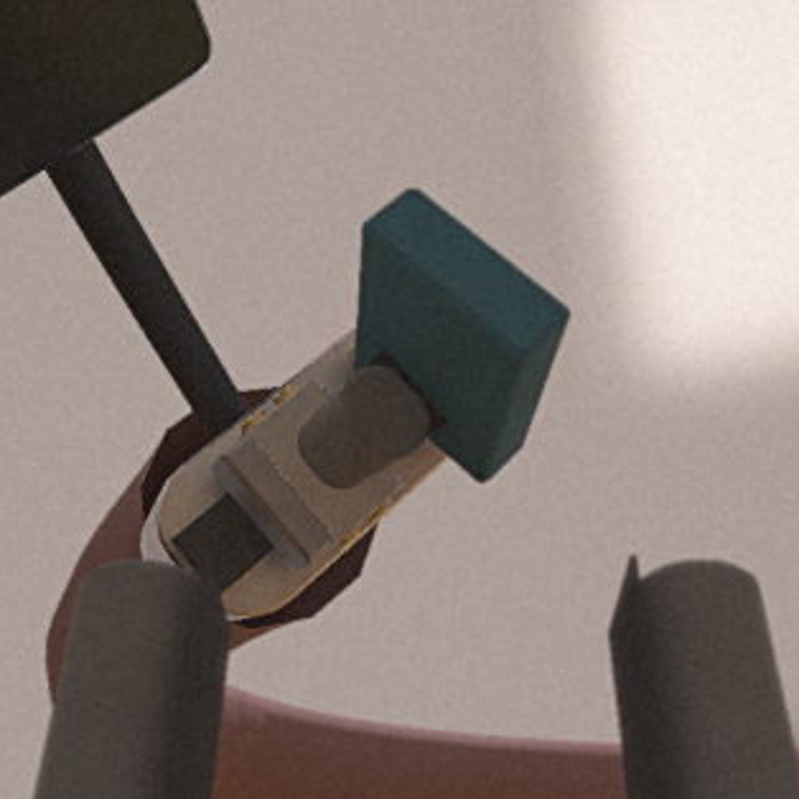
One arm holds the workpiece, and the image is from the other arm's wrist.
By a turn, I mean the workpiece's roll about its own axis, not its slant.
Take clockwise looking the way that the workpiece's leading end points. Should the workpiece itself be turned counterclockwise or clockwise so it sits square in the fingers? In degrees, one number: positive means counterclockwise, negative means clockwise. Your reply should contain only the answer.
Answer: 2
